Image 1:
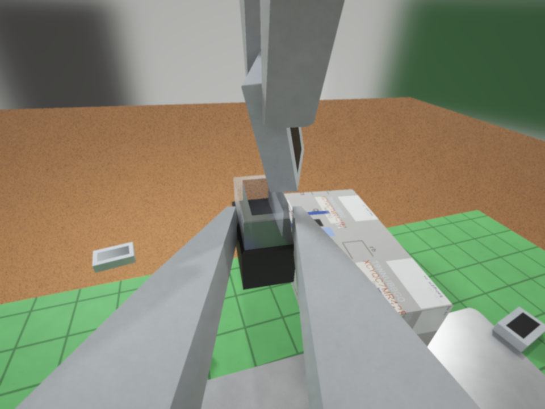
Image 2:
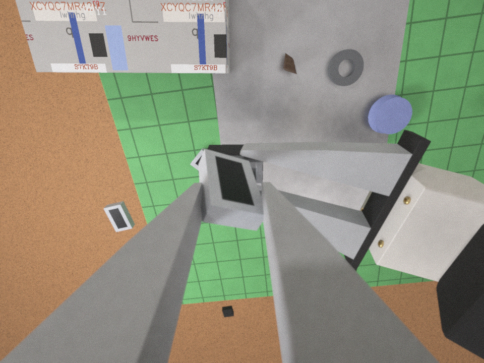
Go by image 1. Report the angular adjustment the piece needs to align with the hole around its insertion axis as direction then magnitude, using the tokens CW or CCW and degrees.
CCW 23
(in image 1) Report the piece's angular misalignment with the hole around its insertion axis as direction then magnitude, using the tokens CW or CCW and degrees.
CW 23
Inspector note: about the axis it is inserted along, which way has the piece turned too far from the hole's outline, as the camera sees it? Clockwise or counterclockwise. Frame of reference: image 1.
clockwise
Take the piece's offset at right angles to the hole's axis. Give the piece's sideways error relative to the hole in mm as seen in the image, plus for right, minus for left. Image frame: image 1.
+11.9 mm
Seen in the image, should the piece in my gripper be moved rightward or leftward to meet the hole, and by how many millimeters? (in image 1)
Leftward, 11.9 mm
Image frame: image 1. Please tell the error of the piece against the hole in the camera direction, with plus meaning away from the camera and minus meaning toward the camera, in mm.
+9.1 mm
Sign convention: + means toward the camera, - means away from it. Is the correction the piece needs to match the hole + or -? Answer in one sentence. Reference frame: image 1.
The correction is +.
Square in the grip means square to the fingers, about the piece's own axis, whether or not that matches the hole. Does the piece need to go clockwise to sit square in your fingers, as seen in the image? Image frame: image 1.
No
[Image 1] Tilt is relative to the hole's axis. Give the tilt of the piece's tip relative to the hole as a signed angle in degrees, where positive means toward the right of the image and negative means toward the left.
+12°
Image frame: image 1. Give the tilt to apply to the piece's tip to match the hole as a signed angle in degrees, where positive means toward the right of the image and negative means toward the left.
-12°
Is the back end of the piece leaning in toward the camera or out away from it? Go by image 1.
toward
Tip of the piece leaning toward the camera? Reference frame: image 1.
No
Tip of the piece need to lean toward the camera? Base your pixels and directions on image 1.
Yes
